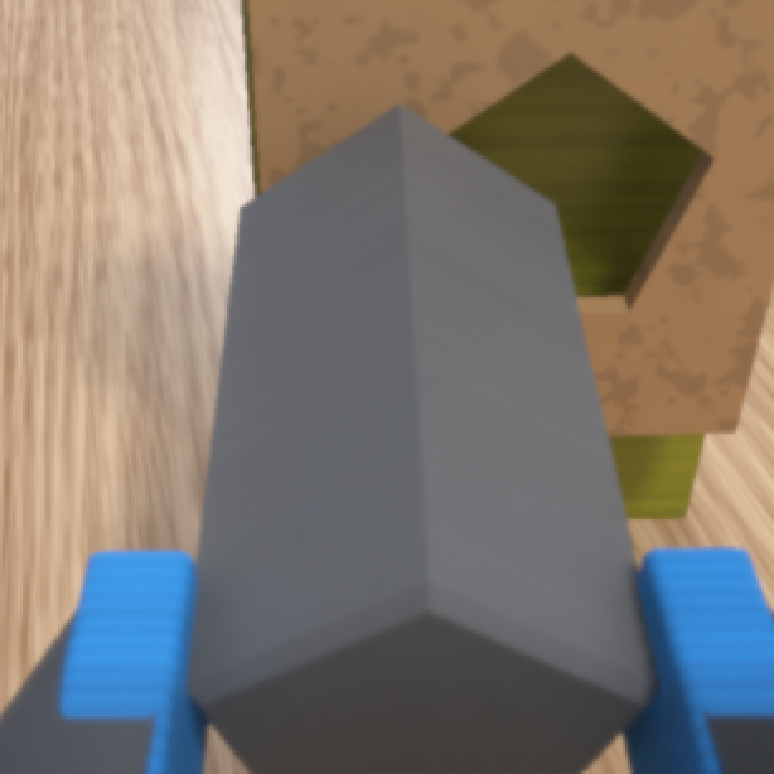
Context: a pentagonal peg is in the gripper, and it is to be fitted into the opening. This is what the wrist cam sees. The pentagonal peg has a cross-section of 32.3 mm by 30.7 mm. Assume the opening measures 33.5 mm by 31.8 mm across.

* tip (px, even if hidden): (395, 240)
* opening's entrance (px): (553, 207)
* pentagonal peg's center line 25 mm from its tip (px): (403, 405)
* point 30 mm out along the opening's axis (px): (609, 375)
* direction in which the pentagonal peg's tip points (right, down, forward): [0.01, -0.68, 0.73]
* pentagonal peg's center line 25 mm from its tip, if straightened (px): (411, 386)

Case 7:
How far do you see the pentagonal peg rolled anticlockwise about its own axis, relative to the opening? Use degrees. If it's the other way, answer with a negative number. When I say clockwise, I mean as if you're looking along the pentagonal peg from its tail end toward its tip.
0

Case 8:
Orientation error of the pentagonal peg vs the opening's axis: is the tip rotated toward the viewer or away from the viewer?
toward

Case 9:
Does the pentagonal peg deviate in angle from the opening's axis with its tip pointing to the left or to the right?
right
